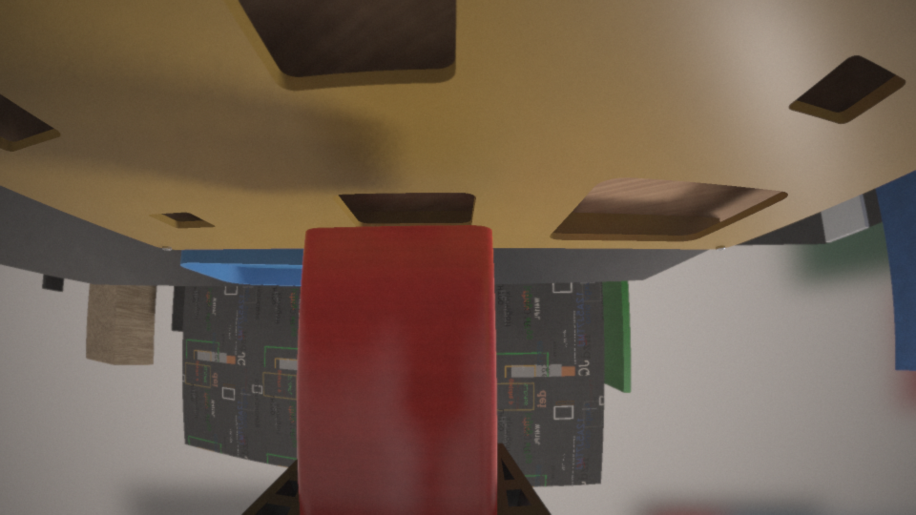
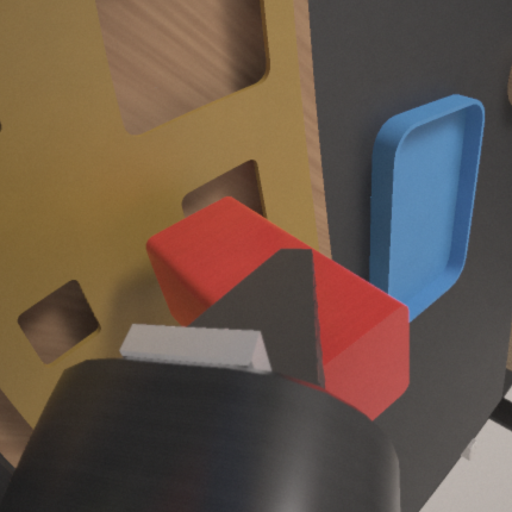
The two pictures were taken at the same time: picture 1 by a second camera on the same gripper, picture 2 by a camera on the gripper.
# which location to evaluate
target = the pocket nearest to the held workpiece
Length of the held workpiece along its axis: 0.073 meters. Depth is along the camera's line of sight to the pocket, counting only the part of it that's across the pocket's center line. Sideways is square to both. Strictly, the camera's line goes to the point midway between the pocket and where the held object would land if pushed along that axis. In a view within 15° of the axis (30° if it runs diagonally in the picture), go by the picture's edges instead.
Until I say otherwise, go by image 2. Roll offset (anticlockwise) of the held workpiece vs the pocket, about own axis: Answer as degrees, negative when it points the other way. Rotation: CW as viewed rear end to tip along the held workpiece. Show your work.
Across its tip, its midline runs from [158, 284] to [242, 235]
Matched to the pocket, that would run from [158, 284] to [242, 235]
So it's rolled about 0°
=> 0

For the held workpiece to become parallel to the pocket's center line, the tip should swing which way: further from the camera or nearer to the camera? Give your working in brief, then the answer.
If it were straight, the held workpiece would be seen about 42° from end-on
It's seen about 40° from end-on
Its rear end leans 42 - 40 = 2° nearer to the camera, so its tip points further from the camera
=> Nearer

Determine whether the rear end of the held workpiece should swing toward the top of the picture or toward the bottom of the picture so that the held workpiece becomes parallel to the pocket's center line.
Up

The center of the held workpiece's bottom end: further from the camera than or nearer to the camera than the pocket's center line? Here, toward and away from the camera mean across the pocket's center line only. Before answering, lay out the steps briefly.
Image 2: tip at [201, 258], pocket at [228, 216]
Image 1: tip at [405, 253], pocket at [409, 214]
Let g be the gap along the axis, d the offset away from image 2's camera, and s the offset downward in image 2
s ≈ 16.7 mm
In image 2 it looks -1.1 mm out along the axis: 0.67 g + 0.74 d - 0.05 s = -1.1
In image 1 it looks 7.7 mm out along the axis: 0.96 g + 0.19 d - 0.22 s = 7.7
Solving: g = 14.5 mm, d = -13.5 mm
=> Nearer
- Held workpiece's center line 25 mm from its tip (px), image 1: [403, 380]
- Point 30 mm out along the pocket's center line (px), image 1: [407, 332]
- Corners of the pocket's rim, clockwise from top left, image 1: [329, 194], [477, 192], [470, 230], [360, 231]
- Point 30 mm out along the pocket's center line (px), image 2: [283, 247]
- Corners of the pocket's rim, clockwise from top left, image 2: [179, 197], [256, 156], [269, 231], [202, 275]
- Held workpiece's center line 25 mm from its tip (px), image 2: [244, 294]
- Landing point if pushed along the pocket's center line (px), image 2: [178, 242]
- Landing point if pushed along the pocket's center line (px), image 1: [406, 184]

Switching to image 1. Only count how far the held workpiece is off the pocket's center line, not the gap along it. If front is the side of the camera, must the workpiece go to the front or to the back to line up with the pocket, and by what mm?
To the back, 21.6 mm.

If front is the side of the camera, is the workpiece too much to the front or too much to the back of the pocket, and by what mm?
Too much to the front, 21.6 mm.
